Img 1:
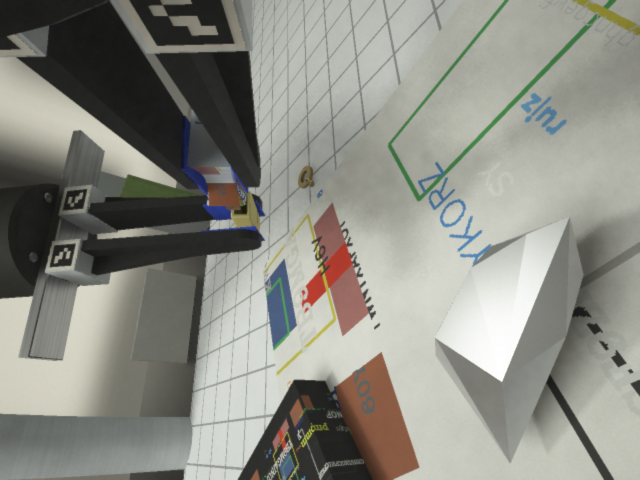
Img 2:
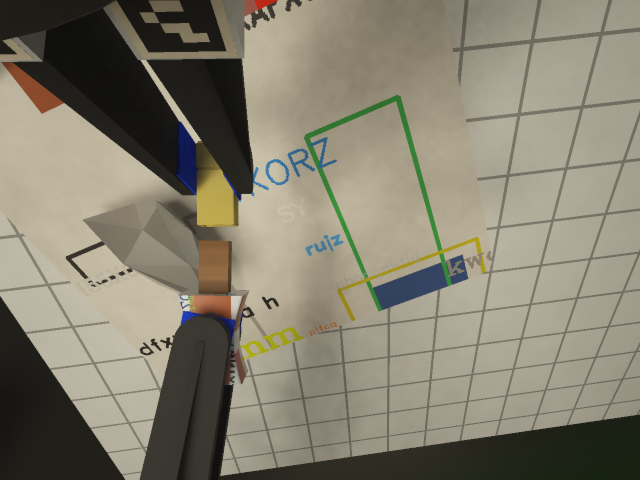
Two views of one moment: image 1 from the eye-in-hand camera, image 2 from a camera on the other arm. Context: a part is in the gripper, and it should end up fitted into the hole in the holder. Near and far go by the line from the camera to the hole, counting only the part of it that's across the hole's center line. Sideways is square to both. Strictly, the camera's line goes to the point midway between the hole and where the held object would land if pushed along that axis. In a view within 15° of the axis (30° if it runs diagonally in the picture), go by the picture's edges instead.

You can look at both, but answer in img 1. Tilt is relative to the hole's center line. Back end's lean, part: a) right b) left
a

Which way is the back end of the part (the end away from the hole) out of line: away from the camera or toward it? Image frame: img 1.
Toward it

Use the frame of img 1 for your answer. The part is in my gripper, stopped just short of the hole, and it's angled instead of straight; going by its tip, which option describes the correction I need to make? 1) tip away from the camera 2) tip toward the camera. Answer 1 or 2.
2
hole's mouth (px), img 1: (241, 204)
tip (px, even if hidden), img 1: (234, 199)
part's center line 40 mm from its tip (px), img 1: (218, 153)
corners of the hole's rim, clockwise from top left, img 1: (235, 194), (247, 193), (247, 214), (233, 214)
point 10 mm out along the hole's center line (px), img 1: (236, 194)
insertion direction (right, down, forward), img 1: [0.00, 0.37, 0.93]
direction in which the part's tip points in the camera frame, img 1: [-0.06, 0.33, 0.94]
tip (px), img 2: (215, 240)
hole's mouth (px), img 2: (218, 225)
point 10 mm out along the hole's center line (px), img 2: (219, 252)
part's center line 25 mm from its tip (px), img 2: (214, 307)
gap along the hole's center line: 5.8 mm
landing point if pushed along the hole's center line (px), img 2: (215, 225)
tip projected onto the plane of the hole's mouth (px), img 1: (236, 205)

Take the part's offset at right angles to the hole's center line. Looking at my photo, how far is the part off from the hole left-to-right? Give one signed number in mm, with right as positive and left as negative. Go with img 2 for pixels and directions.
-1.1 mm

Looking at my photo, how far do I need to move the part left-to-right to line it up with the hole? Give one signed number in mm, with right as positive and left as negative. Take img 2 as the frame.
+1.1 mm

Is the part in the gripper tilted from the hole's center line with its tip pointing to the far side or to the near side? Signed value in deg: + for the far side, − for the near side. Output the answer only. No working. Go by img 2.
-4.0

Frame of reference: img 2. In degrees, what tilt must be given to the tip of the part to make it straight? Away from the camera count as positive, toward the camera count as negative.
+4.0°
